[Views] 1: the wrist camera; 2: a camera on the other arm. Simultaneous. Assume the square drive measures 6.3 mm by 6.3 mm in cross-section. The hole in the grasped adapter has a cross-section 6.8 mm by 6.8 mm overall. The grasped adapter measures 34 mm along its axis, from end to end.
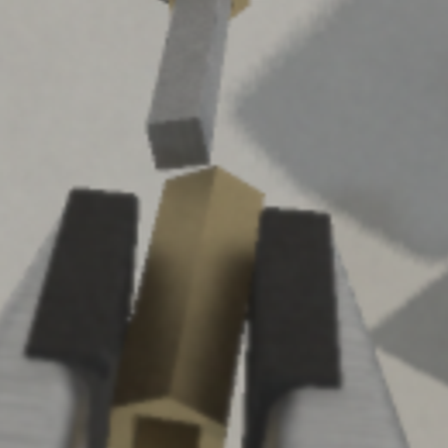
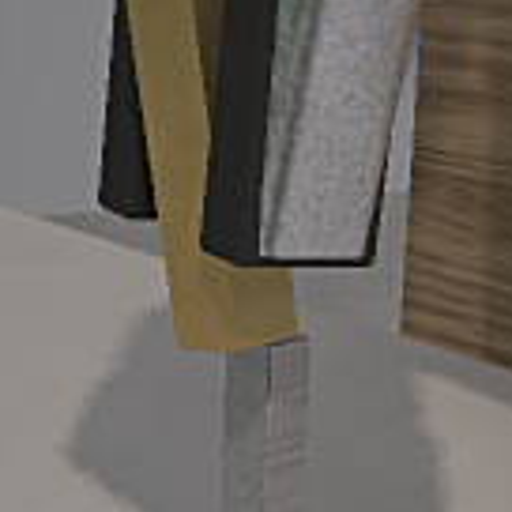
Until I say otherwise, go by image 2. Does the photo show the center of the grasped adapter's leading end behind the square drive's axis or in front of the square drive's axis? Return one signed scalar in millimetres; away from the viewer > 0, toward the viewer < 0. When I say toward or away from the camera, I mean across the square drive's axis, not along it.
-7.5
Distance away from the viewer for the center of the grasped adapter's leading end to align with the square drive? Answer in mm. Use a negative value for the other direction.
7.5
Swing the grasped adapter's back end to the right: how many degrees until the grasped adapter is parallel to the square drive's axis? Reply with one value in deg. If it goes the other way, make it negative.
9
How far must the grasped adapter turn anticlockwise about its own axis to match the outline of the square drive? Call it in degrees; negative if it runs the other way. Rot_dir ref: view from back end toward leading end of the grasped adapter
16
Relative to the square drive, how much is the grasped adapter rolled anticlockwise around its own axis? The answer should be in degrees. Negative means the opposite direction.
-16
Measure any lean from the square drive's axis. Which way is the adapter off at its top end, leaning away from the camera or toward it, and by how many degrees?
Toward the camera, 2°
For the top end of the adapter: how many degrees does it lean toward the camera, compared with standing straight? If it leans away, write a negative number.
+2°
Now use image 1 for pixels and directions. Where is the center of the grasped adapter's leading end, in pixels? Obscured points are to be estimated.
(213, 206)
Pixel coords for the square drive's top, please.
(177, 144)
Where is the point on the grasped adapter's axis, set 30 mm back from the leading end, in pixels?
(171, 408)
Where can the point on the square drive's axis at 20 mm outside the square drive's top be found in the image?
(159, 246)
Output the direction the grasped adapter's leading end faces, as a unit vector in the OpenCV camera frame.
[0.16, -0.61, 0.78]
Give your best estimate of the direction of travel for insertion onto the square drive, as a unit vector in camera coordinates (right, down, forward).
[0.10, -0.48, 0.87]
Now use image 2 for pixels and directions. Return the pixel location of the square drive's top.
(269, 336)
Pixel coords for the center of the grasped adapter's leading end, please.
(238, 333)
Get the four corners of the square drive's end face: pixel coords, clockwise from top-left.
(224, 334), (267, 325), (312, 337), (271, 347)
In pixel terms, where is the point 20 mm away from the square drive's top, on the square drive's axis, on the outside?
(277, 142)
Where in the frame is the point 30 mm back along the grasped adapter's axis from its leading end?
(196, 18)
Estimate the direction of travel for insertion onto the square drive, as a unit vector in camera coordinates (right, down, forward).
[-0.08, 0.97, 0.24]
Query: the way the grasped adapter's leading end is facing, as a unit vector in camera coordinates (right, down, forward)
[0.07, 0.95, 0.30]
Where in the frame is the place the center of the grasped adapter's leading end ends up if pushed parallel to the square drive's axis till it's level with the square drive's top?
(237, 354)
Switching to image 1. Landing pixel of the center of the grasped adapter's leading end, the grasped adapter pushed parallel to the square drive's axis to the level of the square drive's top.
(214, 196)
